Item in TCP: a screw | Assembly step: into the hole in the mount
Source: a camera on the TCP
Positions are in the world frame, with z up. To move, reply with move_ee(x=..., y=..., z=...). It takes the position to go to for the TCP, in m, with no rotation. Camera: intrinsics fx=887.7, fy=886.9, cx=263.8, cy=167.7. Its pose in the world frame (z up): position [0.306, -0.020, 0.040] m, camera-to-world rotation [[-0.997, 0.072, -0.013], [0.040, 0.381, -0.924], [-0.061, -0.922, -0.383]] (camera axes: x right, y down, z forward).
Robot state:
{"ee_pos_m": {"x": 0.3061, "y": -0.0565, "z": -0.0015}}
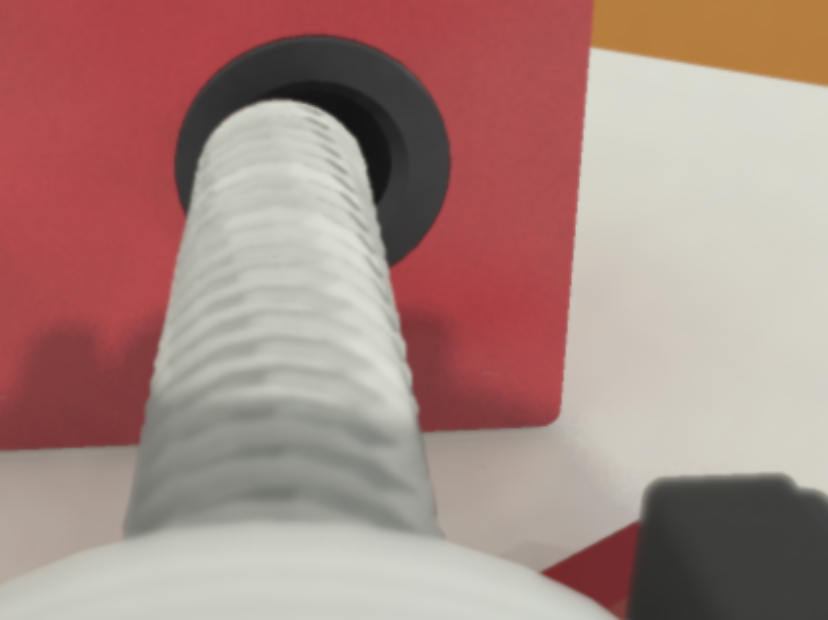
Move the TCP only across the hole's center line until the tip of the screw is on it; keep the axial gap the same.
move_ee(x=0.3021, y=-0.0563, z=-0.0052)
